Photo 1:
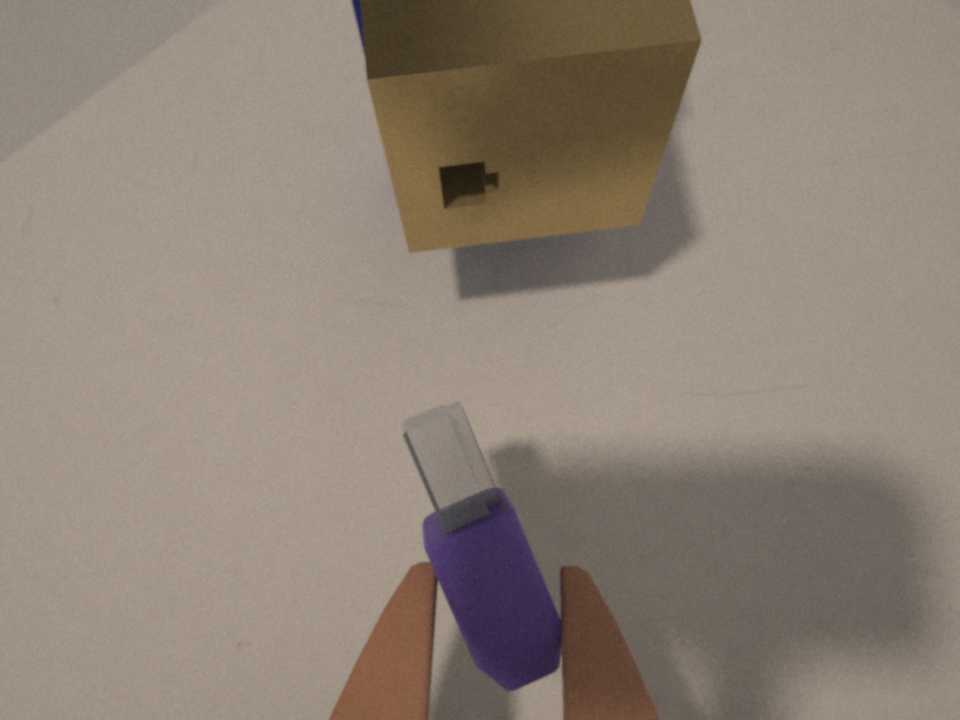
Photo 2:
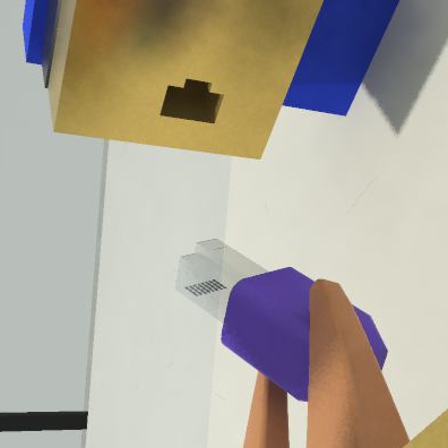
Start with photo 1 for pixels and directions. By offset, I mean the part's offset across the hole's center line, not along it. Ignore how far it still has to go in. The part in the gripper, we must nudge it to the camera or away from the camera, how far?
Away from the camera, 3 mm.
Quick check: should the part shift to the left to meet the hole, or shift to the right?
It should shift to the right.
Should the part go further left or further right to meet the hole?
right
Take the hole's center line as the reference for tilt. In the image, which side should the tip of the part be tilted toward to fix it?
Right
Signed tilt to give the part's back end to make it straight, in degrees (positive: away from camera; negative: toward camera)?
-26°
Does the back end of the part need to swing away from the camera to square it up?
No
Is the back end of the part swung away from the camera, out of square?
Yes
